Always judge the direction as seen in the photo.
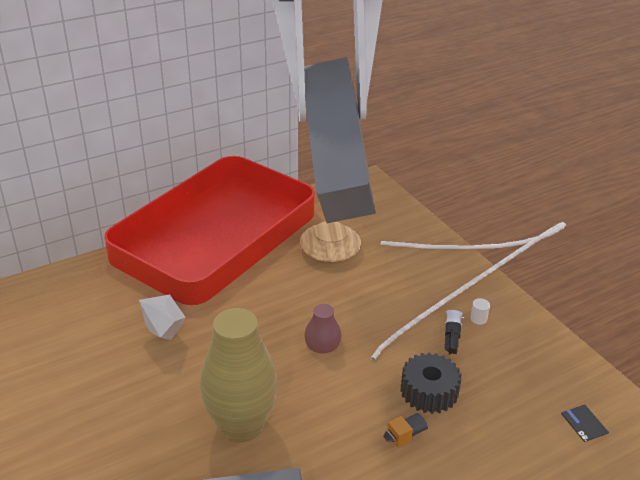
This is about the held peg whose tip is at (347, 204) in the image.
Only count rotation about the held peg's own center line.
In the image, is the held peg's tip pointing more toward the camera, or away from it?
Toward

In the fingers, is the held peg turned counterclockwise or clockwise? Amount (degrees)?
14.2° counterclockwise
